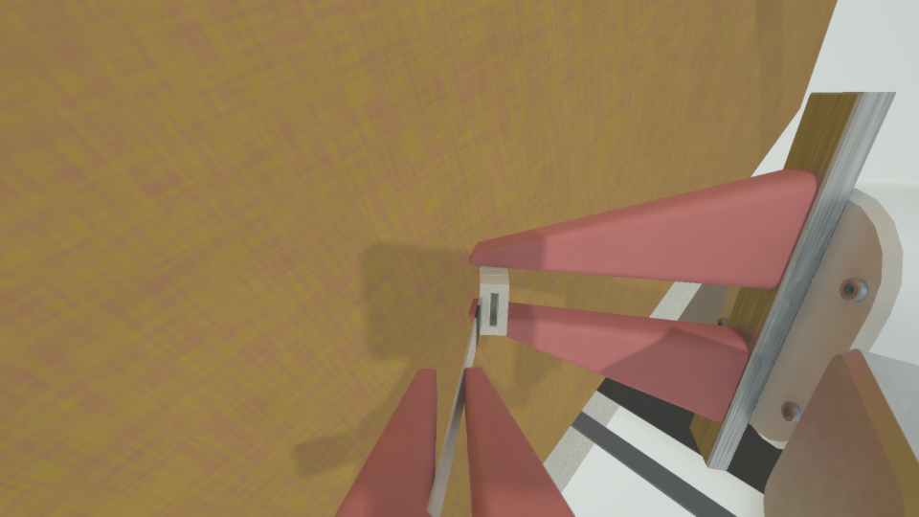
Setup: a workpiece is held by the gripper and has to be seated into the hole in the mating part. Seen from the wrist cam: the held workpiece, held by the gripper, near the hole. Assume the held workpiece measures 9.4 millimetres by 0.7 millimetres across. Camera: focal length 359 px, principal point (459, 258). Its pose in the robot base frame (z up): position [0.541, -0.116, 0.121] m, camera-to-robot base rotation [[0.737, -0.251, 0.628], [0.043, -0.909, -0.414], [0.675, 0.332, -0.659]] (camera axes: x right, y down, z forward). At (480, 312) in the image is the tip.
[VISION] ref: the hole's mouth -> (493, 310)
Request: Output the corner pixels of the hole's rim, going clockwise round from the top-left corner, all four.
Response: (490, 293), (498, 293), (496, 326), (489, 326)

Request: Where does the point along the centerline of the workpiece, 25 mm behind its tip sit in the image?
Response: (465, 376)

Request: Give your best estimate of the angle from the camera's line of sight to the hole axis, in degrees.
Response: 32.5

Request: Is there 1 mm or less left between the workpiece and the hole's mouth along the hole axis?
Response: yes

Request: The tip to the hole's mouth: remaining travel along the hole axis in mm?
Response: 0.2 mm

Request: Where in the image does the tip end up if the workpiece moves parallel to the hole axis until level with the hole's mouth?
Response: (480, 311)

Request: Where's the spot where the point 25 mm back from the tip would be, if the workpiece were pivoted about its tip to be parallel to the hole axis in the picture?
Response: (479, 376)

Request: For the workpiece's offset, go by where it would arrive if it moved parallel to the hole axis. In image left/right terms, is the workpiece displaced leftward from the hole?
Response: Yes

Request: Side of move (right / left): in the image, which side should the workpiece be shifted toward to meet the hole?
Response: Right

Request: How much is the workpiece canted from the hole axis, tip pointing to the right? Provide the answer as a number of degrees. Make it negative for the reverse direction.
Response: +6.7

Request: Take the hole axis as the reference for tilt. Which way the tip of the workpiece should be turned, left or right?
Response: It should be turned to the left.

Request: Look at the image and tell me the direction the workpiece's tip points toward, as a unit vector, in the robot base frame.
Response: [0.79, 0.01, -0.61]

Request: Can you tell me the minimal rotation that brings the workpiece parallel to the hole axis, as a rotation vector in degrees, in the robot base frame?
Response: [0, 7, 0]

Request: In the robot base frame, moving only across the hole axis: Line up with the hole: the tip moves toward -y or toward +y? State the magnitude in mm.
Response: 0.6 mm +y

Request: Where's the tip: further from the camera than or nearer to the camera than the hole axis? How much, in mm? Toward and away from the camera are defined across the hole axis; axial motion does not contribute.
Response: 0.3 mm further

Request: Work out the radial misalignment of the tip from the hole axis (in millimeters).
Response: 3.7

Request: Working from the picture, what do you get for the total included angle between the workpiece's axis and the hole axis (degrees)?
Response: 6.7
